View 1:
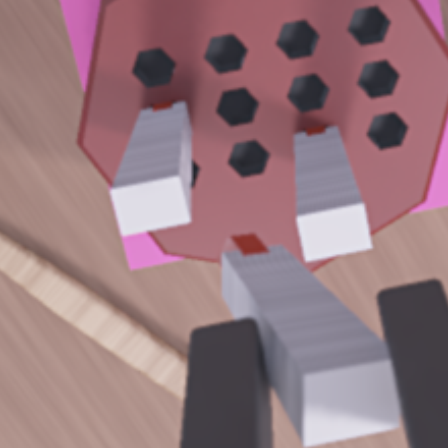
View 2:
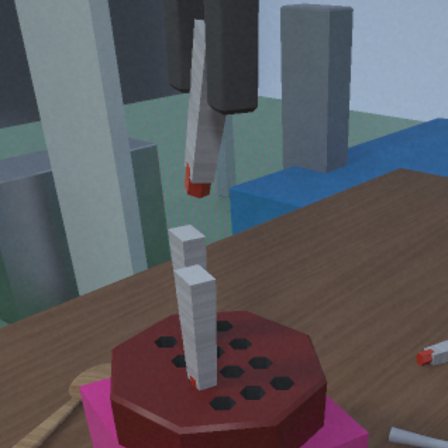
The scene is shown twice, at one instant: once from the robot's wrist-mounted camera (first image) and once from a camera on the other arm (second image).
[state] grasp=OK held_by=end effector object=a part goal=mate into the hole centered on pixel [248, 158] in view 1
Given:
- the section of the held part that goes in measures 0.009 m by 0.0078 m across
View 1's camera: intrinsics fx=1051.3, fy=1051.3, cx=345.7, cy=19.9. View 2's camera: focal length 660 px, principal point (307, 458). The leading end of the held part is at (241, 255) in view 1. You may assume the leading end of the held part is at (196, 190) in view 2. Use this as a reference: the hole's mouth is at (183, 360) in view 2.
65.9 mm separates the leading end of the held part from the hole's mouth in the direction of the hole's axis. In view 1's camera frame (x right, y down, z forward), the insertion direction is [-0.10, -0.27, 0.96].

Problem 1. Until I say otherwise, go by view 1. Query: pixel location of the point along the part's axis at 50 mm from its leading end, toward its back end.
(350, 398)

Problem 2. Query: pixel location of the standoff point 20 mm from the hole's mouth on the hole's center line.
(249, 195)

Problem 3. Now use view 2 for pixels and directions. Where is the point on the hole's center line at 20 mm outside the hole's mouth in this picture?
(179, 316)

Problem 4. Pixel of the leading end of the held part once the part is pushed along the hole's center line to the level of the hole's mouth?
(207, 354)

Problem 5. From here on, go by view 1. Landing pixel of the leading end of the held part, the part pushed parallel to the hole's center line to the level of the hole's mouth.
(241, 117)

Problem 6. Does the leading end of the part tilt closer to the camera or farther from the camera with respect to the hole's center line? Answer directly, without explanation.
farther

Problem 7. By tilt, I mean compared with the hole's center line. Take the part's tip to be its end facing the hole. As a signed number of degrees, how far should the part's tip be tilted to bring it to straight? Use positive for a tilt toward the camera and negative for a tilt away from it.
+6°

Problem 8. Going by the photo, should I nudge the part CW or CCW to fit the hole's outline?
Nudge it 12° CCW.

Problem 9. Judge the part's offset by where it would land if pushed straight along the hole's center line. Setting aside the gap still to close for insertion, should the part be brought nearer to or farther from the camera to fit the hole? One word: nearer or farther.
farther

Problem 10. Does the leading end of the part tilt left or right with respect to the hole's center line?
left

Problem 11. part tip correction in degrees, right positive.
16

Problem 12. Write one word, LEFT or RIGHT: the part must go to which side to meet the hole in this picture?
RIGHT

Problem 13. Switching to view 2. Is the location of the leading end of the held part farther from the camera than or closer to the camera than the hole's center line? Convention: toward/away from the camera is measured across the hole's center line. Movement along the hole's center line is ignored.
farther

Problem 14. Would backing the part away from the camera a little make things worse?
Yes
